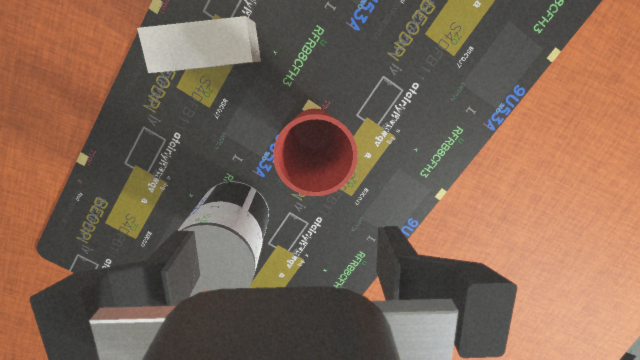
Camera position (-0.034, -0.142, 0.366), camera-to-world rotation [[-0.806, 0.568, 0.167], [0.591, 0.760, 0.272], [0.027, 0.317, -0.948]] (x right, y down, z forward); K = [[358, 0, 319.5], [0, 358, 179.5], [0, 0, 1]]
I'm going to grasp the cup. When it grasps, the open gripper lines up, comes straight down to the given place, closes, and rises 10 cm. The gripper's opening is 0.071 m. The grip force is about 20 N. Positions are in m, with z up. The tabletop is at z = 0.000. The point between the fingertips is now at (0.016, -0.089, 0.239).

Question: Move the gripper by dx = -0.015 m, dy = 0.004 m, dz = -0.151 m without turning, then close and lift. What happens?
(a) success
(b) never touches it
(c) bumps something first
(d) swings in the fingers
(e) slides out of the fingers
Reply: a

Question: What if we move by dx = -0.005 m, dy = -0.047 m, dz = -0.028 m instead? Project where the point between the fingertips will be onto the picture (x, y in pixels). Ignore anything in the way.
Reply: (233, 136)

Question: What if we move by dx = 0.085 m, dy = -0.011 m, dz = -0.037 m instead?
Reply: (150, 286)

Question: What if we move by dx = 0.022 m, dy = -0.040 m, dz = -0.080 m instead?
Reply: (223, 155)

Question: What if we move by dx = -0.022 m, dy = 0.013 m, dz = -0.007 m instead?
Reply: (350, 235)
